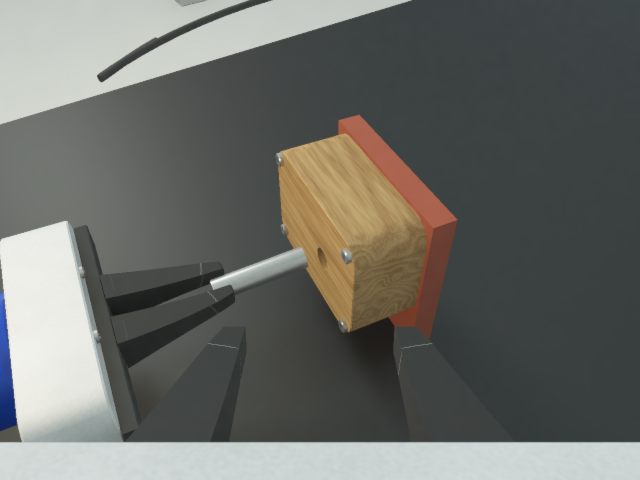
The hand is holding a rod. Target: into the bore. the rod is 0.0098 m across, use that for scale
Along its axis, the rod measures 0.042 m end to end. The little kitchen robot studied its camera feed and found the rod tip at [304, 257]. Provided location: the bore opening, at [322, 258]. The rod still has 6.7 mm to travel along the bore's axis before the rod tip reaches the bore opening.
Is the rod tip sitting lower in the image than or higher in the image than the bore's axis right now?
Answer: higher
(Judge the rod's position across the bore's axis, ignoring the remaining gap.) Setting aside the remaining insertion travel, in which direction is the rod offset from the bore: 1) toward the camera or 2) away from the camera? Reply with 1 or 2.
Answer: 2
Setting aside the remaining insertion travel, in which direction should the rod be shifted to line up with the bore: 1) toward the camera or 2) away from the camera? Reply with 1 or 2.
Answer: 1
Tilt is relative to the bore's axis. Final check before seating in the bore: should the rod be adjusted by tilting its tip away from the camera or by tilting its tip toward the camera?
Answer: It should be adjusted by tilting its tip 6° away from the camera.
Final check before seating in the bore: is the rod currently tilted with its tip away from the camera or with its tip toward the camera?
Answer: It is tilted with its tip 6° toward the camera.
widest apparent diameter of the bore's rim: 24 px
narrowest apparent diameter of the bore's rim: 7 px
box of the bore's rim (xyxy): [317, 247, 327, 270]
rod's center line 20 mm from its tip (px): [261, 273]
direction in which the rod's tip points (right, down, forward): [0.92, -0.34, 0.20]
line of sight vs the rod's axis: 80 deg
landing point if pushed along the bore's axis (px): [317, 252]
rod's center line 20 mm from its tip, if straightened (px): [261, 271]
